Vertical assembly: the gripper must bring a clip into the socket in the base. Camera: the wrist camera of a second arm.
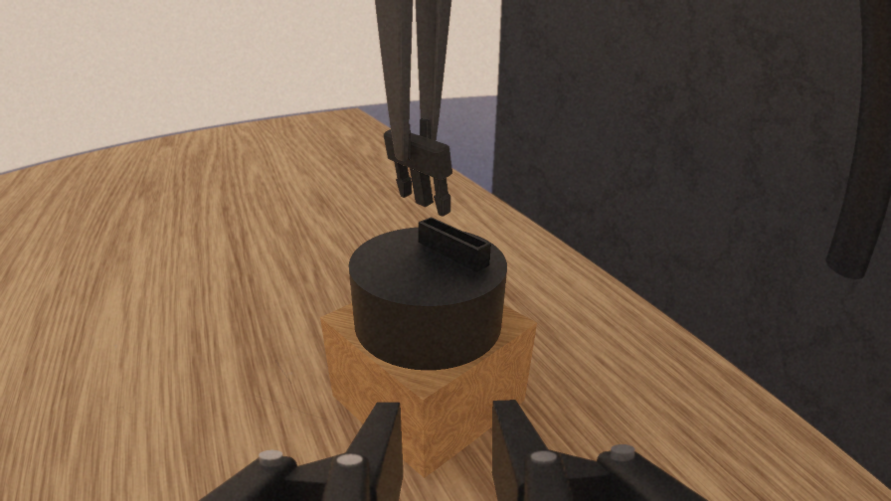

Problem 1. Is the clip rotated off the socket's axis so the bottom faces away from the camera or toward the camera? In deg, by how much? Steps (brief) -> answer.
Bottom at (424, 203)
30 mm back along its center line: (415, 147)
If it were straight, that would be at (424, 143)
The difference has a component of 2.6 px toward the camera
At about 0.61 px/mm, that's 2.6 / 0.61 = 4.3 mm
Its upper end leans asin(4.3 / 30) = 8° that way, so its bottom points away from the camera
Answer: away, 8 degrees
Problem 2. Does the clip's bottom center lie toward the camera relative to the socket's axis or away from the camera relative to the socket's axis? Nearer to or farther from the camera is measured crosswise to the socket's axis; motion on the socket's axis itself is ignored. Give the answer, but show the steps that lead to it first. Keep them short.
Bottom at (424, 203), socket at (453, 231)
Gap along the axis ≈ 6.4 mm
Pushed straight in, it lands at (424, 215)
Its miss has a component of 15.8 px away from the camera
Scale that way ≈ 0.9 px/mm
Offset = 15.8 / 0.9 = 17.6 mm
Answer: away
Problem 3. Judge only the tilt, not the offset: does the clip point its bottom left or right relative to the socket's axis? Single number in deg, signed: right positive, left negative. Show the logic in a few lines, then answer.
Bottom at (424, 203)
30 mm back along its center line: (415, 147)
If it were straight, that would be at (424, 143)
The difference has a component of 8.7 px left
At about 2.19 px/mm, that's 8.7 / 2.19 = 4.0 mm
Its upper end leans asin(4.0 / 30) = 8° that way, so its bottom points right
Answer: 8
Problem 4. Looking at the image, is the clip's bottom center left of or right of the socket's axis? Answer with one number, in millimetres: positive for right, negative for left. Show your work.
Bottom at (424, 203), socket at (453, 231)
Gap along the axis ≈ 6.4 mm
Pushed straight in, it lands at (424, 215)
Its miss has a component of 28.8 px left
Scale that way ≈ 2.11 px/mm
Offset = 28.8 / 2.11 = 13.6 mm
Answer: -13.6
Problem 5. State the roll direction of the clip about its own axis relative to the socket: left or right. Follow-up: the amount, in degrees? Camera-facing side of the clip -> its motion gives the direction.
left, 2 degrees
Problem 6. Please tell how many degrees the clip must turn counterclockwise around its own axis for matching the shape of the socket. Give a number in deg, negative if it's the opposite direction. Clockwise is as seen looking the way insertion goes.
2
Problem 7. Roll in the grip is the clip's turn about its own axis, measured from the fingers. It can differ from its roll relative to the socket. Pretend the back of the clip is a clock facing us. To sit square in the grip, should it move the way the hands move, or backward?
It should move backward, 3°.
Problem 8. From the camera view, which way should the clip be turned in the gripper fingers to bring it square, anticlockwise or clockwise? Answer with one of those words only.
anticlockwise
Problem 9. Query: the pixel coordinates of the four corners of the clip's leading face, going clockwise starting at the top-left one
(399, 196), (408, 191), (451, 211), (442, 216)
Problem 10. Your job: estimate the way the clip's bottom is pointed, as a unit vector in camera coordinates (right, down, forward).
[0.11, 0.80, 0.59]
